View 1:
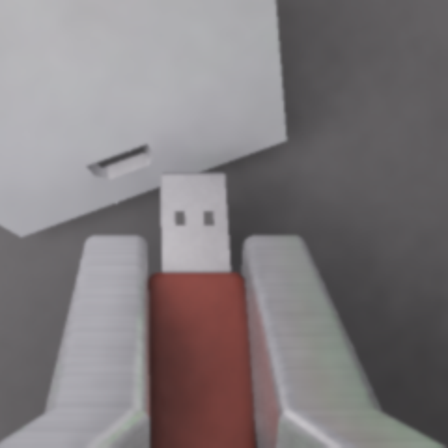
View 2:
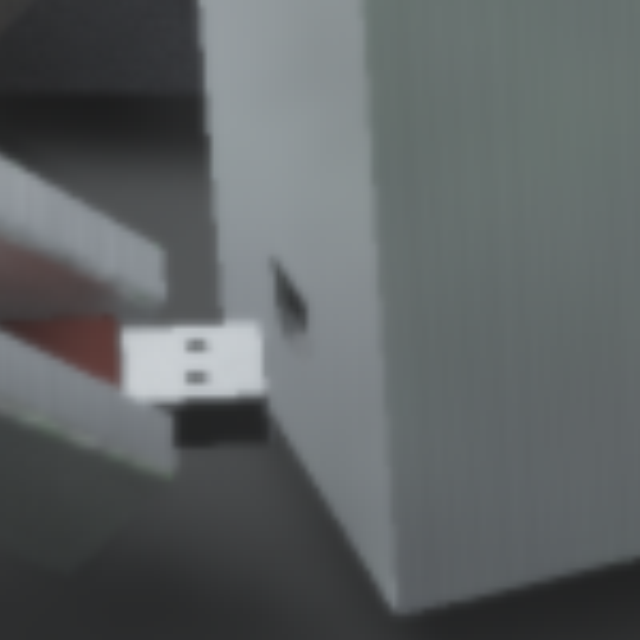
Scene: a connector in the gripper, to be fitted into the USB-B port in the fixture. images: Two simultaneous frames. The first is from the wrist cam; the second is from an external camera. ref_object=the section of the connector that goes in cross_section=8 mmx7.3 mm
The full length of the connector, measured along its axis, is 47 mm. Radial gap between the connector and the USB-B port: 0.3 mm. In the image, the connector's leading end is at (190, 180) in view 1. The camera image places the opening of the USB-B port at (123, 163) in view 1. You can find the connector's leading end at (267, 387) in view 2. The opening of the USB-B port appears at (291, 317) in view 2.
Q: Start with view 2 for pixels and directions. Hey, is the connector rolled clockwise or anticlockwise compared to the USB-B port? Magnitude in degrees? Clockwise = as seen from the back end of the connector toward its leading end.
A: clockwise, 11.7°

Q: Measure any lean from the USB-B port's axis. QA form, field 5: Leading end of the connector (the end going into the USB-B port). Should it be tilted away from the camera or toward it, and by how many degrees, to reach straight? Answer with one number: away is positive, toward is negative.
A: 14.0°

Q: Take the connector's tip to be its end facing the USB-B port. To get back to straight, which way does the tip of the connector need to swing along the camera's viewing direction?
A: Away from the camera

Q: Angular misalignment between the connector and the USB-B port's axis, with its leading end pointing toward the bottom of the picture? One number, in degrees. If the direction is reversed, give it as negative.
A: 9.5

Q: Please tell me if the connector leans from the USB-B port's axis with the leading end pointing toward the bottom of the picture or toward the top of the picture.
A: down

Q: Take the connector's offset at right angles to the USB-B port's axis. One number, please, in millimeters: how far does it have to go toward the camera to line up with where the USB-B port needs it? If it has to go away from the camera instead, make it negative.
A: -6 mm

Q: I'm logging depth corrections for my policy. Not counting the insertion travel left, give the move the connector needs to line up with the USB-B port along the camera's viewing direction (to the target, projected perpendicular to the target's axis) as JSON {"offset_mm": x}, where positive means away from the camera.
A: {"offset_mm": 6}

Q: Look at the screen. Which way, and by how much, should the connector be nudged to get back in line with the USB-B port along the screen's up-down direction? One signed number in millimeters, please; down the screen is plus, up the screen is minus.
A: -5 mm

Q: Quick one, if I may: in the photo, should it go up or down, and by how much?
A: Up, 5 mm
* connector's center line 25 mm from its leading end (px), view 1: (198, 401)
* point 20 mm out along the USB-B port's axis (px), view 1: (168, 319)
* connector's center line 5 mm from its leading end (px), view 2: (207, 391)
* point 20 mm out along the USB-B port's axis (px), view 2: (67, 369)
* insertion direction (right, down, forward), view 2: [0.97, -0.19, 0.17]
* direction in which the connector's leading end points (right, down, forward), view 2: [0.99, -0.08, -0.10]
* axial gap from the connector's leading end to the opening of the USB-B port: 5 mm
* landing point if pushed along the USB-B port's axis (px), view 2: (324, 374)
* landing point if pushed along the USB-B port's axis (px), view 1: (179, 145)

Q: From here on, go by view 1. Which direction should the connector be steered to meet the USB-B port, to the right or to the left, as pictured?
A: It should be steered to the left.

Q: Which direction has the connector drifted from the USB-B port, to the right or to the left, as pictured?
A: It has drifted to the right.
